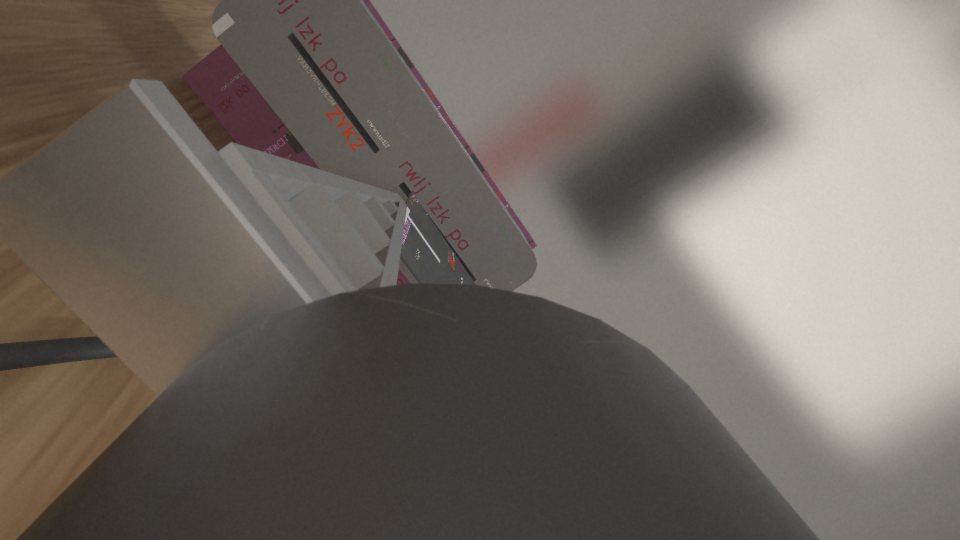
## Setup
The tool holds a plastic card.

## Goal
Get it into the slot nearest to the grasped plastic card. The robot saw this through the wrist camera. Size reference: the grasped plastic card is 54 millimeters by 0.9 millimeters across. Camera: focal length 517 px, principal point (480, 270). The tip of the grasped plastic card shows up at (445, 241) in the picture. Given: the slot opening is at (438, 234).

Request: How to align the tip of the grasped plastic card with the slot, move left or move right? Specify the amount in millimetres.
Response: left, 2.8 mm
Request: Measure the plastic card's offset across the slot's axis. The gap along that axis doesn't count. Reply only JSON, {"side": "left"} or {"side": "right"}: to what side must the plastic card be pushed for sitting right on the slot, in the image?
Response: {"side": "left"}
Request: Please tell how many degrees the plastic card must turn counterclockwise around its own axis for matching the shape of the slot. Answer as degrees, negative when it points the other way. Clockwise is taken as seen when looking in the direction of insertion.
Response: 2
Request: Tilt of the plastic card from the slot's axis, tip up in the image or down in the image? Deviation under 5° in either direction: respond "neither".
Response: neither
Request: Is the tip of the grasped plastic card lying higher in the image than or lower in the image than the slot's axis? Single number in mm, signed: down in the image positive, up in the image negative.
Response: 3.5
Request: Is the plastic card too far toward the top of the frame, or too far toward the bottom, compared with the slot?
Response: Too far toward the bottom
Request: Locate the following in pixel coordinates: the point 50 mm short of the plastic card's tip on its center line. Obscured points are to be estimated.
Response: (443, 275)
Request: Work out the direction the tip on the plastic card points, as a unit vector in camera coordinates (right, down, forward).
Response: [-0.05, -0.30, 0.95]
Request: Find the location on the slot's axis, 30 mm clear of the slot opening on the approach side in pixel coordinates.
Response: (437, 252)
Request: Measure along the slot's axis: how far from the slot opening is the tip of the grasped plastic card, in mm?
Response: Unclear when looking along the axis: probably 0 to 17 mm. A look from the side would settle it.
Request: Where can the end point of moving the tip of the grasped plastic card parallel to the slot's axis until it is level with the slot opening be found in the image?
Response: (445, 241)
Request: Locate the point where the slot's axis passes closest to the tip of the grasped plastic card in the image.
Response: (438, 234)
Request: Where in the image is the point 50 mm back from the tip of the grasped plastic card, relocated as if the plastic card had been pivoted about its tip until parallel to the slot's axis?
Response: (443, 276)
